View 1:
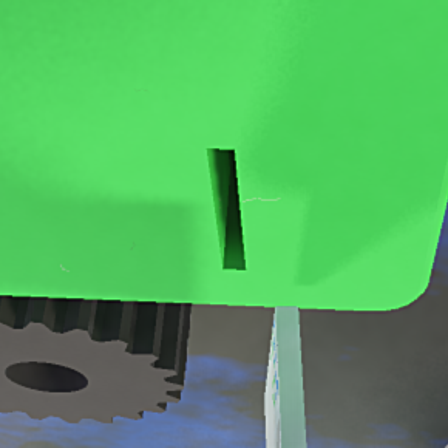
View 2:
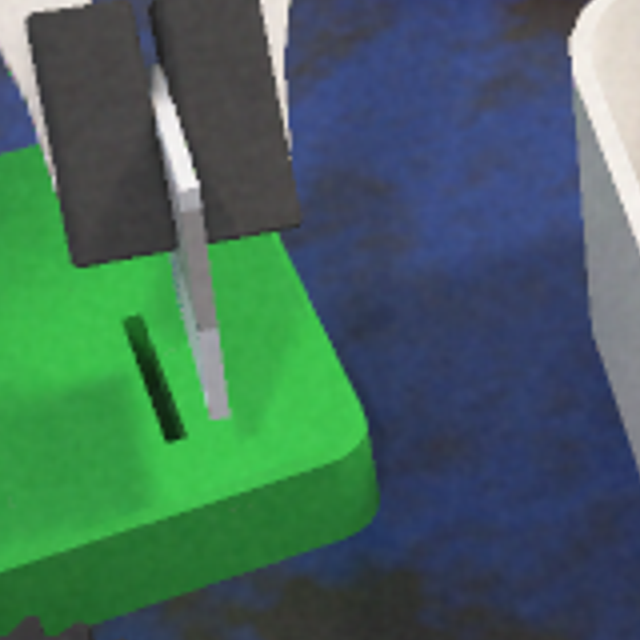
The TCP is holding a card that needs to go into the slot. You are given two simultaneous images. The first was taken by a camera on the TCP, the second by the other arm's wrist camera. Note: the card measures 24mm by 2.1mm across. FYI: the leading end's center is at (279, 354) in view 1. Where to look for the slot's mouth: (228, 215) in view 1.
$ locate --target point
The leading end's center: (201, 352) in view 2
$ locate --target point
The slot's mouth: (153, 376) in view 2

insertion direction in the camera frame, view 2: [0.04, 0.77, 0.64]
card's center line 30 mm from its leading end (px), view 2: (171, 138)
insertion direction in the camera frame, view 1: [0.08, -0.77, 0.64]
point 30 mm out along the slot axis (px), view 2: (100, 180)
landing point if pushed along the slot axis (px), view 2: (217, 415)
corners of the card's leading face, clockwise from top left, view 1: (275, 304), (298, 304), (283, 395), (264, 395)
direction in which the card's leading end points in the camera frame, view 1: [0.00, -0.77, 0.64]
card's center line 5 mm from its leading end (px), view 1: (282, 404)
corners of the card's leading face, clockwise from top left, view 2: (175, 291), (192, 288), (230, 418), (211, 422)
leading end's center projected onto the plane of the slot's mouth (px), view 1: (282, 263)
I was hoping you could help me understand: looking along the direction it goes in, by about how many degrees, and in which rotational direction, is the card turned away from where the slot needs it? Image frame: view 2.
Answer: 3.9° clockwise
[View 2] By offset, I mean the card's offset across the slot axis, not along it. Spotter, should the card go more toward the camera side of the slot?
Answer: No
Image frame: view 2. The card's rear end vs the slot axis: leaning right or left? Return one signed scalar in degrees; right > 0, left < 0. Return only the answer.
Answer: 4.3
